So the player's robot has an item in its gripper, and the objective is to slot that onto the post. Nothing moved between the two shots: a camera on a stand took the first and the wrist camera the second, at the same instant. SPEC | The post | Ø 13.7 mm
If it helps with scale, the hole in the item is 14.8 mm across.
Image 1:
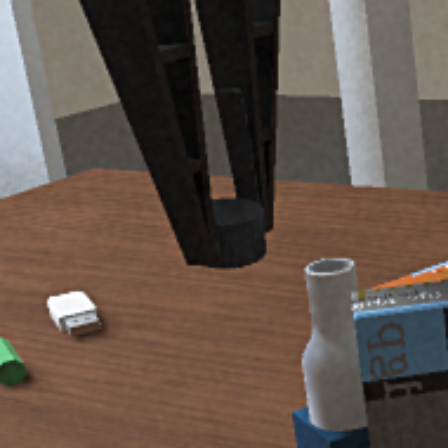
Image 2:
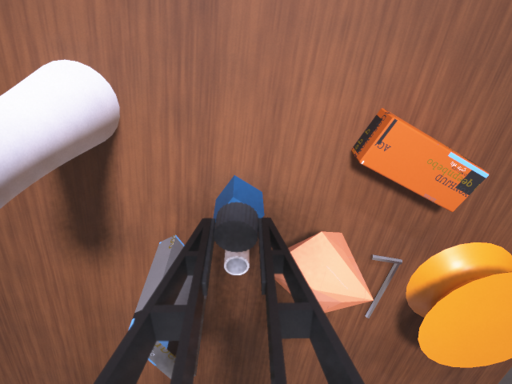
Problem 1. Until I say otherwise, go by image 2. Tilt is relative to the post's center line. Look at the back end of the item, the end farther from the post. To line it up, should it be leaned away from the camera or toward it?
Toward it
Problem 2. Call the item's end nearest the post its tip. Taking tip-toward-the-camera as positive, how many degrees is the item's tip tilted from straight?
8 degrees
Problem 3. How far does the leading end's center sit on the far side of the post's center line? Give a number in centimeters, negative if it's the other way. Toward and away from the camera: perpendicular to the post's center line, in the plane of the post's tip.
-3.24
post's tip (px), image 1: [329, 265]
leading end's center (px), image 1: [229, 253]
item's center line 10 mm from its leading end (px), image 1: [226, 221]
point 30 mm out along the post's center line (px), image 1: [315, 159]
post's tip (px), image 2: [236, 266]
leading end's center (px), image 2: [237, 218]
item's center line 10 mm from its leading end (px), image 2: [235, 232]
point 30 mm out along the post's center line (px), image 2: [235, 311]
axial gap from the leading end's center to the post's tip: 0.16 cm
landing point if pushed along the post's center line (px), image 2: [237, 216]
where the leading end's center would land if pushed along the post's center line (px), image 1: [230, 259]
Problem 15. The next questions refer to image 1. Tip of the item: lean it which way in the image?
Right
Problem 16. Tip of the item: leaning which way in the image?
Left
